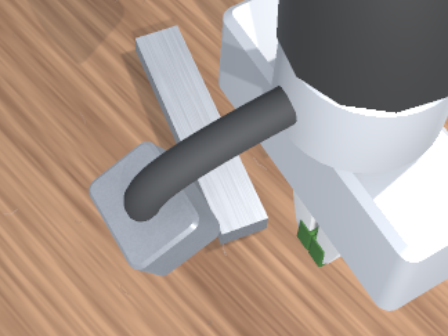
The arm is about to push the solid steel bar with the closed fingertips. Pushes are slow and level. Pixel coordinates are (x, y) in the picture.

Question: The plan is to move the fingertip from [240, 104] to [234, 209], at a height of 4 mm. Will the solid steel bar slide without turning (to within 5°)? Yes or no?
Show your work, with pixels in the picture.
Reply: In the picture, it goes mostly down.
The center of mass is at [197, 129].
The push's line passes right of the center of mass.
Pushing down, right of the center of mass, turns it clockwise.
Answer: No
